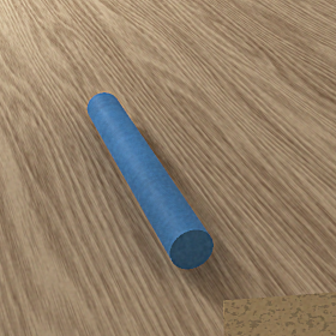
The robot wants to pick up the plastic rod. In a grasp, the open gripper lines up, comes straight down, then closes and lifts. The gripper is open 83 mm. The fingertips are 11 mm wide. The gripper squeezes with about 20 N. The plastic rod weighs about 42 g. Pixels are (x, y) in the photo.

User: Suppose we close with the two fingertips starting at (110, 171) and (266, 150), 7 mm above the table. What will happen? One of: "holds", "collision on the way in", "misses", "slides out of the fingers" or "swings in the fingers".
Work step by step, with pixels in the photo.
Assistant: Way in: clear.
The fingers overlap it by 12 mm from their tips.
Width at the pads: 18 mm
Once gripped, the pads press on it head-on.
Weight: about 42 g
Center of mass: (140, 166), 3 mm horizontally from the middle of where it's gripped
The pads can hold that.
Answer: holds
